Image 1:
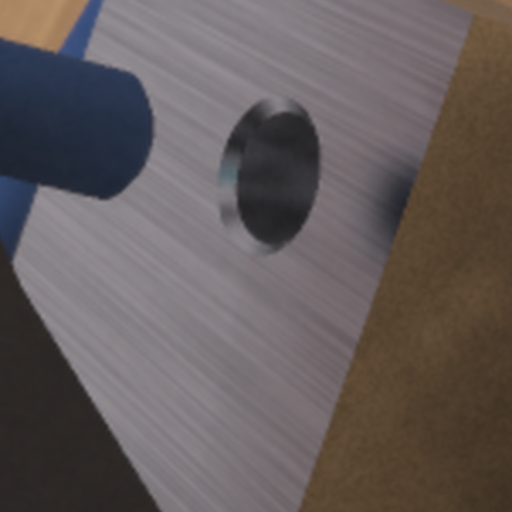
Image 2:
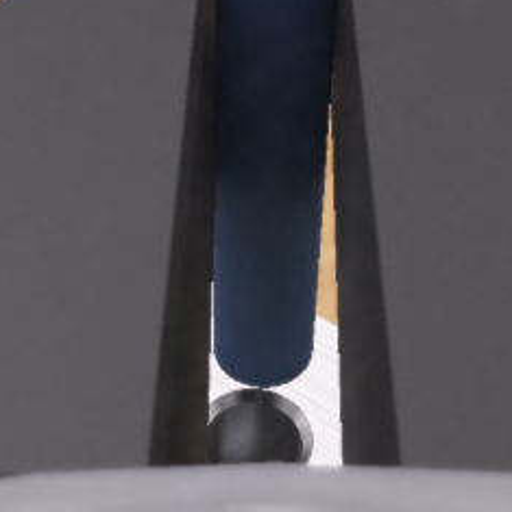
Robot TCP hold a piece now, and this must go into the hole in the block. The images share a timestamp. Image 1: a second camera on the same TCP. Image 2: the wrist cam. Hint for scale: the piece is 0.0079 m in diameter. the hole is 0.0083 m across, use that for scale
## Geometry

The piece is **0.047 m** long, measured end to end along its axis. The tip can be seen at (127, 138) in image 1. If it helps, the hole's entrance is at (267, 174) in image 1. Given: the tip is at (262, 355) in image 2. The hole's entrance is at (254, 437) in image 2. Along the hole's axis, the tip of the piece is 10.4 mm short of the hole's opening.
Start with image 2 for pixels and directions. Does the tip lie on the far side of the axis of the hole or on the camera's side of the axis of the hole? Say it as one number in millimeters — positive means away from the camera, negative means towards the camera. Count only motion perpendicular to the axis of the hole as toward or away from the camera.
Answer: 0.0

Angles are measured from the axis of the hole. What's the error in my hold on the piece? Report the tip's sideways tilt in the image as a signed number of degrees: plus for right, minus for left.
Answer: 3°

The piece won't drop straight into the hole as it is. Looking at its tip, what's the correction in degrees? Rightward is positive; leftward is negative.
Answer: -3°
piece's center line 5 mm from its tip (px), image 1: (55, 120)
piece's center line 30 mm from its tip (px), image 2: (274, 53)
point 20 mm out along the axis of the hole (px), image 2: (273, 271)
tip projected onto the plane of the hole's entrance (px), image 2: (253, 437)
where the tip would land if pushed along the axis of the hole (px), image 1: (266, 175)
